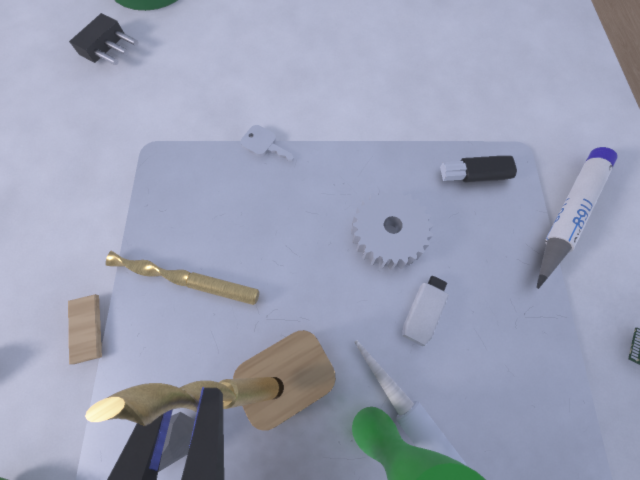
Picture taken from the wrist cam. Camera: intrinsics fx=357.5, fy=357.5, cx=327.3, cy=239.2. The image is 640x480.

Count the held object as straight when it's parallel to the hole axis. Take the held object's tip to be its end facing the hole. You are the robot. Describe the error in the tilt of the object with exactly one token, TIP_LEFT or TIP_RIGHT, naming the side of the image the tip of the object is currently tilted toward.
TIP_RIGHT
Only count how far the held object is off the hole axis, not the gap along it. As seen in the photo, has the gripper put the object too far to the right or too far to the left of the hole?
It has put it too far to the left.
